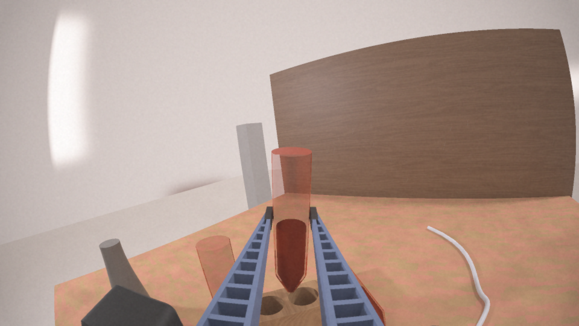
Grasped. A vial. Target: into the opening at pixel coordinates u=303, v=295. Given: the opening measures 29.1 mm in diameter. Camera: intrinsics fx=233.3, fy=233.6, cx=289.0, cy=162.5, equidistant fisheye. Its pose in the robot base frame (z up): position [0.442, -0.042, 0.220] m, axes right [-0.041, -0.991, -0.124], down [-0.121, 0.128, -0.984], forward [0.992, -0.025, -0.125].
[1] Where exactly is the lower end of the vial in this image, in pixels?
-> (290, 290)
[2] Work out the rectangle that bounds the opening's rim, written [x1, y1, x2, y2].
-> [288, 287, 318, 305]
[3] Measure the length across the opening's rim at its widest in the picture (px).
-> 30
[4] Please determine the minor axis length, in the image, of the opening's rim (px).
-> 18
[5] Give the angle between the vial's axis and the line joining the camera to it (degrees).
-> 42
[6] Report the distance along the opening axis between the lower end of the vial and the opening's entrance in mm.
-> 5 mm
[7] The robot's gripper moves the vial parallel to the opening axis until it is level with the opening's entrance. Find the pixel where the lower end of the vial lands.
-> (291, 294)
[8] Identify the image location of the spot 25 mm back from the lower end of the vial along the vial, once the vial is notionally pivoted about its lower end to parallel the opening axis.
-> (287, 270)
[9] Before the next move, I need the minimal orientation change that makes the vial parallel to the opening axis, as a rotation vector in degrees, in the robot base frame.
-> [-7, 10, 0]
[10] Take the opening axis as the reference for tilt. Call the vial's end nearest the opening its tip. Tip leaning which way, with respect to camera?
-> Away from the camera.
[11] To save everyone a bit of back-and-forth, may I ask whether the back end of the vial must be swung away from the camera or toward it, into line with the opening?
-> Away
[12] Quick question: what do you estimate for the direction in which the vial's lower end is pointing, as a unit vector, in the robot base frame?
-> [0.17, 0.12, -0.98]
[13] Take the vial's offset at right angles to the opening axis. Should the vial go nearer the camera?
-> Yes
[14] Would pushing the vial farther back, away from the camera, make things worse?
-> Yes
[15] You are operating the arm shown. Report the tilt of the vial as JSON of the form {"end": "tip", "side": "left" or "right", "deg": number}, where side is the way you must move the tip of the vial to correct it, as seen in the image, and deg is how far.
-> {"end": "tip", "side": "right", "deg": 7}
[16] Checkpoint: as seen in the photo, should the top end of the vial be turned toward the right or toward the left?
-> left
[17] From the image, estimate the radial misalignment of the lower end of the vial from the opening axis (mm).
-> 12
